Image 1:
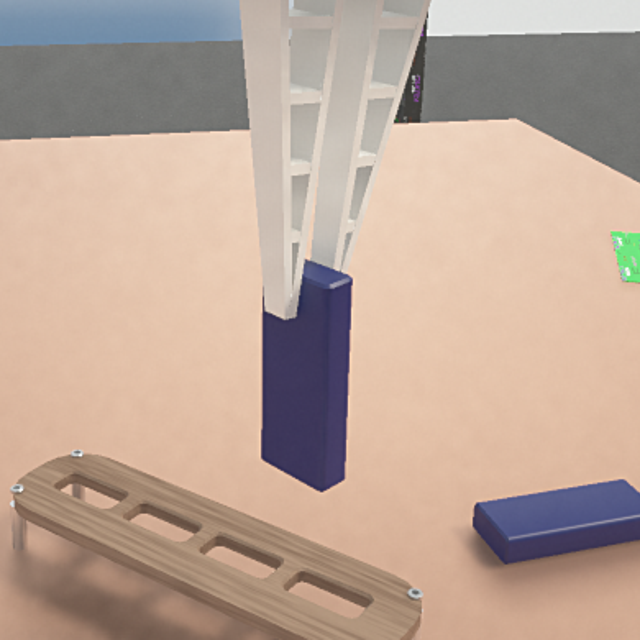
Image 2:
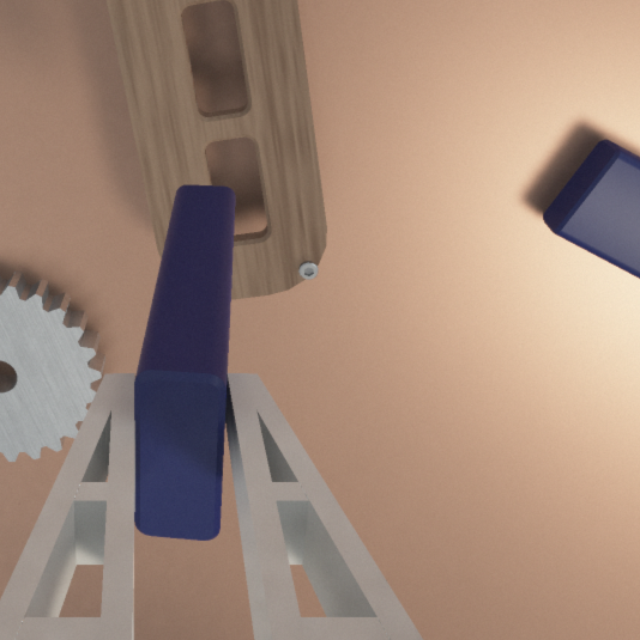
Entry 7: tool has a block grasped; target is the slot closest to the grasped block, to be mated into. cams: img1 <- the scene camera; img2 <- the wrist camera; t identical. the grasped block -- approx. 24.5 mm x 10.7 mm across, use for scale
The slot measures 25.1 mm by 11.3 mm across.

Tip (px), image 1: [302, 470]
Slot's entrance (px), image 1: [326, 591]
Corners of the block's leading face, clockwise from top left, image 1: [261, 460], [284, 448], [344, 480], [321, 493]
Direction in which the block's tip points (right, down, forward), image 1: [-0.01, 0.93, 0.36]
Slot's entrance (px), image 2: [236, 192]
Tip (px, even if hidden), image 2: [204, 245]
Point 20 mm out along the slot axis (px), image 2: [237, 227]
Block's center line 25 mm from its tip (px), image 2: [195, 314]
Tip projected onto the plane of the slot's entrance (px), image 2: [208, 169]
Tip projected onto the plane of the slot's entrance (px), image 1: [297, 593]
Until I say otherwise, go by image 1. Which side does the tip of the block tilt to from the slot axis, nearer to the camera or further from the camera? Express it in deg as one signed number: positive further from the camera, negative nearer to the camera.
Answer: 1
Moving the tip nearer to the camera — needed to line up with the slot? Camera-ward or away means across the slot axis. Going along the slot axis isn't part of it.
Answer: No
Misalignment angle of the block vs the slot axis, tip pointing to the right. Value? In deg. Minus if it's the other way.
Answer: 1
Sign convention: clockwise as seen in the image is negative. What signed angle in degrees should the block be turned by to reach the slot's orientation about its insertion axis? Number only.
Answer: 11
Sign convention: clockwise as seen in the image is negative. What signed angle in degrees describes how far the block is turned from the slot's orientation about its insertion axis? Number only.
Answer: -11
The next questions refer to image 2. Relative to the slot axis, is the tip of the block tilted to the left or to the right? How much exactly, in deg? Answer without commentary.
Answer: Right, 1 degree
